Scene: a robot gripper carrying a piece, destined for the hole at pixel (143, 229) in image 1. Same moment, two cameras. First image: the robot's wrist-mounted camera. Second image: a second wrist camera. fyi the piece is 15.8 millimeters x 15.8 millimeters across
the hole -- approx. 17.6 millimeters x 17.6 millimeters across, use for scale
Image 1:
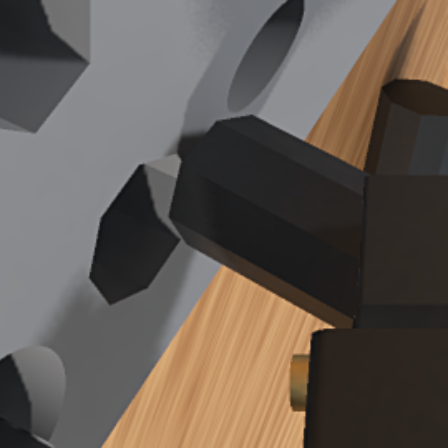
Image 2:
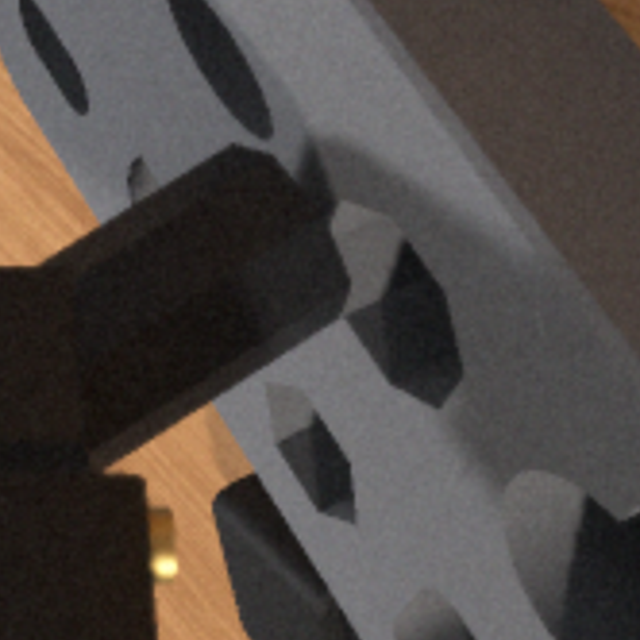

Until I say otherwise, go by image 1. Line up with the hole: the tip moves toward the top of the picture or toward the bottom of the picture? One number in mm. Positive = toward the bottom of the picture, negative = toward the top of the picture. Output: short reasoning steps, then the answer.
Tip at (219, 179), hole at (143, 229)
Gap along the axis ≈ 4.0 mm
Pushed straight in, it lands at (190, 166)
Its miss has a component of 76.3 px toward the top of the picture
Scale that way ≈ 8.62 px/mm
Offset = 76.3 / 8.62 = 8.9 mm
Answer: 8.9

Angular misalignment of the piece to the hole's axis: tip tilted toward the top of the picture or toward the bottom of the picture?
Up

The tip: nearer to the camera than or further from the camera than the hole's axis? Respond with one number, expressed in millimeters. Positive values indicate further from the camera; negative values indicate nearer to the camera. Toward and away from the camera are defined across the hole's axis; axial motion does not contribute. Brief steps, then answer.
Image 1: tip at (219, 179), hole at (143, 229)
Image 2: tip at (286, 230), hole at (390, 305)
Let g be the gap along the axis, d the offset away from image 1's camera, and s the offset downward in image 1
s ≈ -8.9 mm
In image 1 it looks 5.2 mm out along the axis: 0.88 g + 0.47 d + 0.02 s = 5.2
In image 2 it looks 4.6 mm out along the axis: 0.91 g - 0.34 d - 0.25 s = 4.6
Solving: g = 4.1 mm, d = 3.9 mm
Answer: 3.9

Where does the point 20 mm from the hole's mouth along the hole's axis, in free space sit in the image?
(293, 298)

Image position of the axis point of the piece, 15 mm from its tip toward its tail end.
(321, 234)

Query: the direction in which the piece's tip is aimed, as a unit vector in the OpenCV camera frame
[-0.84, -0.44, 0.31]

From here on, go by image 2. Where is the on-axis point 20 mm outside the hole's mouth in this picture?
(177, 410)

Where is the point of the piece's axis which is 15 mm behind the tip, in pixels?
(137, 325)

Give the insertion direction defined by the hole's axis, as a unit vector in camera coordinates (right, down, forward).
[0.89, -0.43, 0.16]

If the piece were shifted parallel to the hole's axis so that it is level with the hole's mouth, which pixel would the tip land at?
(327, 210)
